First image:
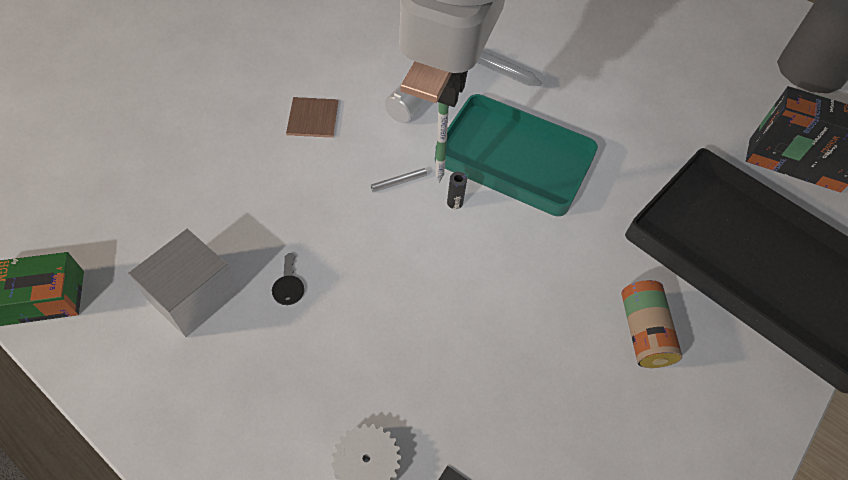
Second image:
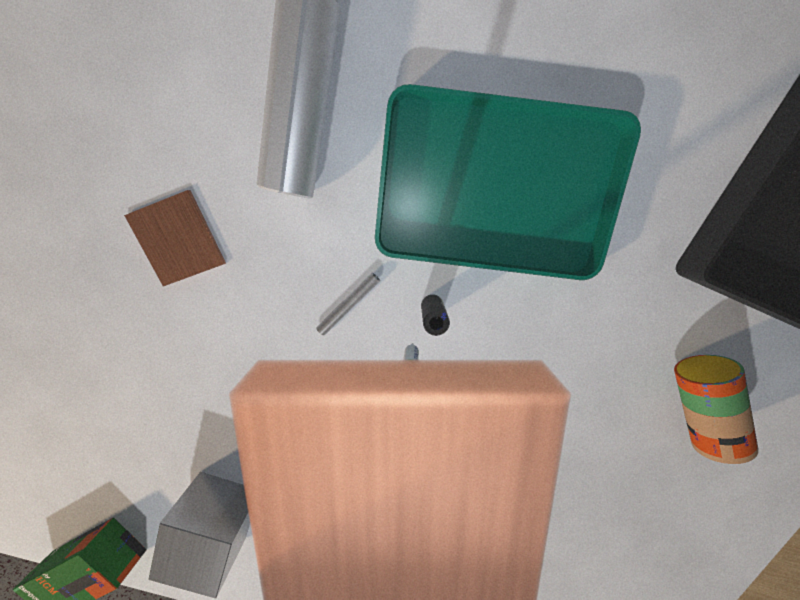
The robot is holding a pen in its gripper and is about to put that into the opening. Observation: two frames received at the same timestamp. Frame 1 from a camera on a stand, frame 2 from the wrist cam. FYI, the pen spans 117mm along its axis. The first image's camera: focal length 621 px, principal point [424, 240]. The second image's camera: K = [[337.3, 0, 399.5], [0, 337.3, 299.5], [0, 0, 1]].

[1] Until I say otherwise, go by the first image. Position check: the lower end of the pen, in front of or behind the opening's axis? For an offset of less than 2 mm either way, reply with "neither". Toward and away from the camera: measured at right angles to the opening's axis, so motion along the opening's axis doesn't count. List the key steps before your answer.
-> The first image: leading end at [439, 182], opening at [458, 178]
The second image: leading end at [412, 343], opening at [436, 323]
Let g be the gap along the axis, d the offset away from the first image's camera, and s the offset to the right in the first image
s ≈ -15.8 mm
In the first image it looks -6.0 mm out along the axis: 0.63 g + 0.78 d + 0.02 s = -6.0
In the second image it looks 8.4 mm out along the axis: 0.34 g - 0.94 d = 8.4
Solving: g = 1.4 mm, d = -8.4 mm
So: In front
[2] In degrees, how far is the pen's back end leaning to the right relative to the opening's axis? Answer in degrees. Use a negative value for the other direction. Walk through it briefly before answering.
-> Leading end at [439, 182]
50 mm back along its center line: [441, 141]
If it were straight, that would be at [443, 143]
The difference has a component of 2.2 px to the left
At about 1.27 px/mm, that's 2.2 / 1.27 = 1.7 mm
Its back end leans asin(1.7 / 50) = 2° that way, so its leading end points to the right
So: -2
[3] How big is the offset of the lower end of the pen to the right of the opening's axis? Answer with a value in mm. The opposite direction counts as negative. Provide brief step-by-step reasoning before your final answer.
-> Leading end at [439, 182], opening at [458, 178]
Gap along the axis ≈ 1.4 mm
Pushed straight in, it lands at [439, 183]
Its miss has a component of 18.5 px to the left
Scale that way ≈ 1.17 px/mm
Offset = 18.5 / 1.17 = 15.8 mm
So: -15.8
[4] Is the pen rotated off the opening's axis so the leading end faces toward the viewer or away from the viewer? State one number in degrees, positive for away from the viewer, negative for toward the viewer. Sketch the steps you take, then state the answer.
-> Leading end at [439, 182]
50 mm back along its center line: [441, 141]
If it were straight, that would be at [443, 143]
The difference has a component of 2.1 px away from the viewer
At about 0.96 px/mm, that's 2.1 / 0.96 = 2.2 mm
Its back end leans asin(2.2 / 50) = 3° that way, so its leading end points toward the viewer
So: -3
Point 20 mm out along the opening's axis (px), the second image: [439, 336]
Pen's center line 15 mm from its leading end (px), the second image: [411, 354]
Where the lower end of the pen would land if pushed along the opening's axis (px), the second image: [412, 342]
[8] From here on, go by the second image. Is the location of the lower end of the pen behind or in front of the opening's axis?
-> Behind
